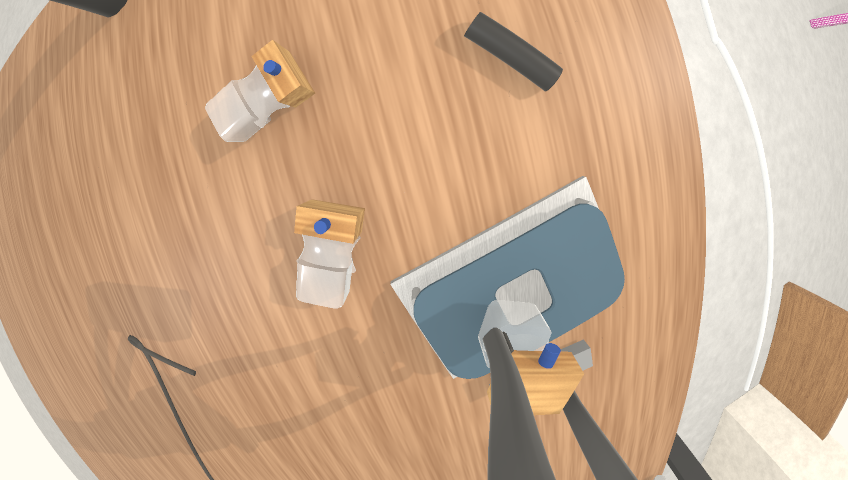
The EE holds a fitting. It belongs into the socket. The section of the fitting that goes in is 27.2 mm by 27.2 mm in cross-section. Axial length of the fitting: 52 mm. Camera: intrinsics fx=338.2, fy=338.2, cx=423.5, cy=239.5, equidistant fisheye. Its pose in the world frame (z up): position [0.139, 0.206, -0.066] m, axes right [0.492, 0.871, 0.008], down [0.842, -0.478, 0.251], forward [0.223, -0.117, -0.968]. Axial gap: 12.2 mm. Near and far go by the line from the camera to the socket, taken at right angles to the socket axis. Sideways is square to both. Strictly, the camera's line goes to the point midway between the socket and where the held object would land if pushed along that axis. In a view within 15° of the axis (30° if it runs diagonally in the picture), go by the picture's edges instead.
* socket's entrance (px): [525, 299]
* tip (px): [507, 322]
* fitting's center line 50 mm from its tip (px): [538, 393]
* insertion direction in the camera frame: [-0.01, -0.25, 0.97]
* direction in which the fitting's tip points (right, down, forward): [-0.06, -0.39, 0.92]
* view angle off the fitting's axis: 41°
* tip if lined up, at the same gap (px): [532, 309]
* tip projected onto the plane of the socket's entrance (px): [501, 311]
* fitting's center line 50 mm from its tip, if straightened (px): [535, 381]

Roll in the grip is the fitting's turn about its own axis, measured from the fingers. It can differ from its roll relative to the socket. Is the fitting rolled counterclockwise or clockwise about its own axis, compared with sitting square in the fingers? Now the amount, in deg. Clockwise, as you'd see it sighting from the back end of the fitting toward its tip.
counterclockwise, 29°

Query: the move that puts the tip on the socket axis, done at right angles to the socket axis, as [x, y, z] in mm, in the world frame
[0.7, 14.6, 0.0]

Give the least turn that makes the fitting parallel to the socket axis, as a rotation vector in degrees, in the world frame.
[-1, -9, 0]

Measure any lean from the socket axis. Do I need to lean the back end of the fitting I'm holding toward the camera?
Yes.

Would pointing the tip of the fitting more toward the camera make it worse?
Yes

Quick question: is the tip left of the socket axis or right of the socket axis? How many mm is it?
left, 14.5 mm

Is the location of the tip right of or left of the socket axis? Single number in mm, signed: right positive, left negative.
-14.5

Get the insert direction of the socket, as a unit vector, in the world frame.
[0.00, 0.00, -1.00]
